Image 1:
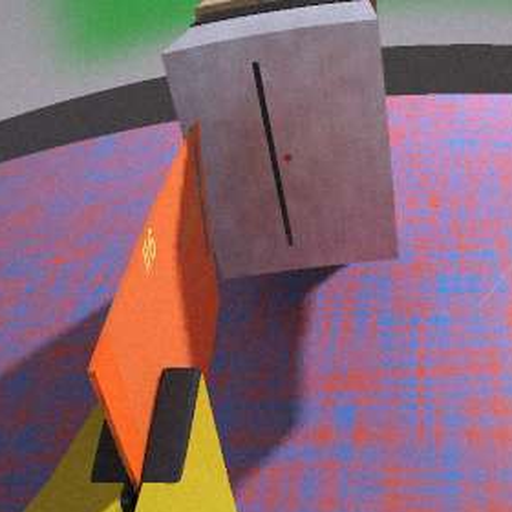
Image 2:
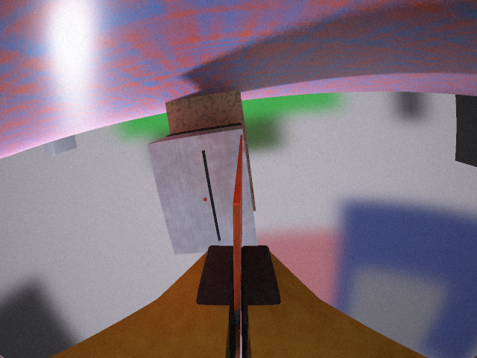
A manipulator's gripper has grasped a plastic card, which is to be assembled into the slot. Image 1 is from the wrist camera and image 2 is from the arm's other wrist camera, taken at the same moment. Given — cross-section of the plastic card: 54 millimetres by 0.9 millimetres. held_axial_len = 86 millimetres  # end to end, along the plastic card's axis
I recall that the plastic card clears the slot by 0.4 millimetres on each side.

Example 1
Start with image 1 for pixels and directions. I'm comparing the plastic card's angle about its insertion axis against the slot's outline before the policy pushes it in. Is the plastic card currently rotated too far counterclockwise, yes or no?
No.

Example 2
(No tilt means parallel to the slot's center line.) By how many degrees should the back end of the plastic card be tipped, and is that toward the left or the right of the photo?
1.6°, toward the left.

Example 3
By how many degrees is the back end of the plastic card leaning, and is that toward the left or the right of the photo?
1.6°, toward the right.

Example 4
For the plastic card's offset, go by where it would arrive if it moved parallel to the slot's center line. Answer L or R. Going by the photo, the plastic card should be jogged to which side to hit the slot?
R

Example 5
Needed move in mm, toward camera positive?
14.2 mm

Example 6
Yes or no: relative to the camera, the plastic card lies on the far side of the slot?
Yes
